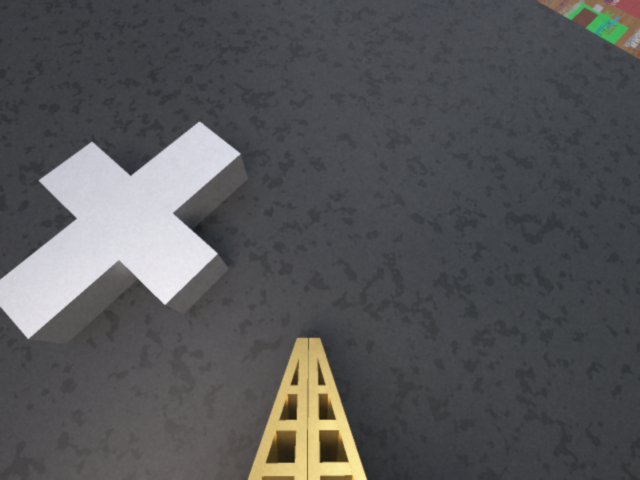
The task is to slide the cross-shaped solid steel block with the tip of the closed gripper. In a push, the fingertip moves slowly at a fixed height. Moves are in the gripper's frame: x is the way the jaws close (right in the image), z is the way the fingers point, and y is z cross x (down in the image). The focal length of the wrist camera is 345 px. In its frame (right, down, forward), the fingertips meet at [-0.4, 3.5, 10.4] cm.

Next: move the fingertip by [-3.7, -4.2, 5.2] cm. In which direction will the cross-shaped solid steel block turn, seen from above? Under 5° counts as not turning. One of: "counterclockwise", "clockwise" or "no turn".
counterclockwise

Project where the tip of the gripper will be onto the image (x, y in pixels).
[209, 167]

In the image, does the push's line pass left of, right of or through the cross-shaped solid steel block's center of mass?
Right of it

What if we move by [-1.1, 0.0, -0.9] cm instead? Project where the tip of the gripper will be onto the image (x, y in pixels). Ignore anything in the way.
[267, 380]
